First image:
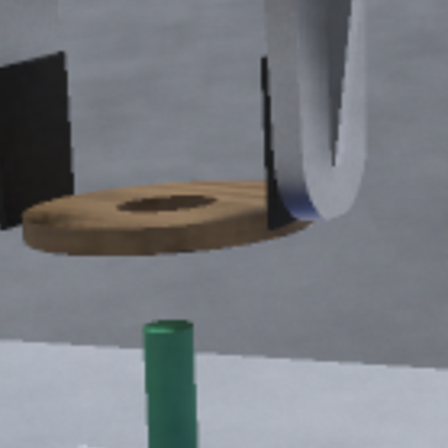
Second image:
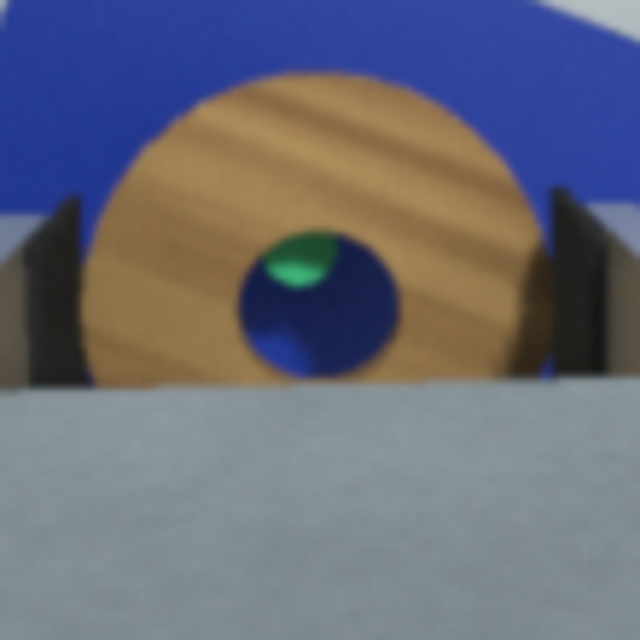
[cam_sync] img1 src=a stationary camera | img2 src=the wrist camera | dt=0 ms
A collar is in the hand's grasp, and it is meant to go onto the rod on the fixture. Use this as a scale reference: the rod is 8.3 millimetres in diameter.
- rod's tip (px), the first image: (167, 326)
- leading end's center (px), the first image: (167, 230)
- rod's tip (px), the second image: (299, 247)
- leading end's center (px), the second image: (318, 301)
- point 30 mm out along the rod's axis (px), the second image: (310, 330)
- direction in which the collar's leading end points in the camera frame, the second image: [-0.03, -0.15, 0.99]
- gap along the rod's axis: 17 mm
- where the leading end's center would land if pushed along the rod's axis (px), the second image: (311, 257)
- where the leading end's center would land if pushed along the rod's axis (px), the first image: (171, 328)
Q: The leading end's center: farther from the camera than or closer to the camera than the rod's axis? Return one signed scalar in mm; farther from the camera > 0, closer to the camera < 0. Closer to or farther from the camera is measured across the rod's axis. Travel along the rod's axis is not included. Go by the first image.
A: -2
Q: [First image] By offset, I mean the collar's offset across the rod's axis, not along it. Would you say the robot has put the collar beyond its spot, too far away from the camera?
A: No
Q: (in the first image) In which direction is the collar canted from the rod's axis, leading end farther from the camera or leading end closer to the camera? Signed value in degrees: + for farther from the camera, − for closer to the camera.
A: -4.2
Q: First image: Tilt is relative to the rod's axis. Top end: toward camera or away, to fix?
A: toward
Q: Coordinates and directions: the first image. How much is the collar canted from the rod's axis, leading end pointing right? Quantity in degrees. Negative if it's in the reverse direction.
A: -0.1
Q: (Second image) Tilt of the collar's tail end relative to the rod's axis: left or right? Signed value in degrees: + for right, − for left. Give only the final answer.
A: -1.4
